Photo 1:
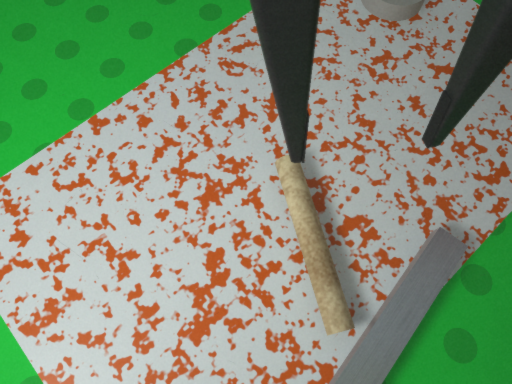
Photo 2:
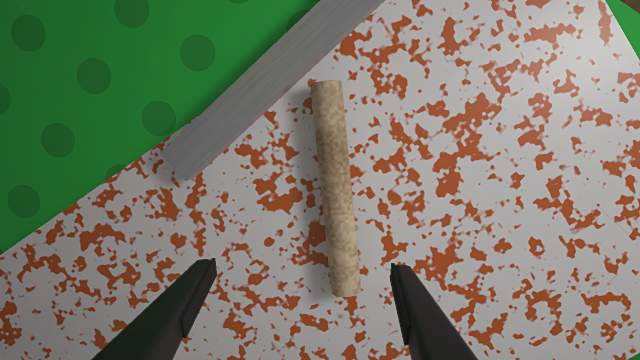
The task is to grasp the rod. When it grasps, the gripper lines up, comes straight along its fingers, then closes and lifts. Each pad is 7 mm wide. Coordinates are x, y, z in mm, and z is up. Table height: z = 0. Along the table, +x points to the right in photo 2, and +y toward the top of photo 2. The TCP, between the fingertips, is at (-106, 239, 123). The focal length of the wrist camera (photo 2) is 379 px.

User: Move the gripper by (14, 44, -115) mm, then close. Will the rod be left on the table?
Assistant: No.

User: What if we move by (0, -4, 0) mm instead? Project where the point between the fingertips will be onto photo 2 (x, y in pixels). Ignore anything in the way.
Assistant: (302, 280)

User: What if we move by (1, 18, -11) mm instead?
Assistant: (306, 212)
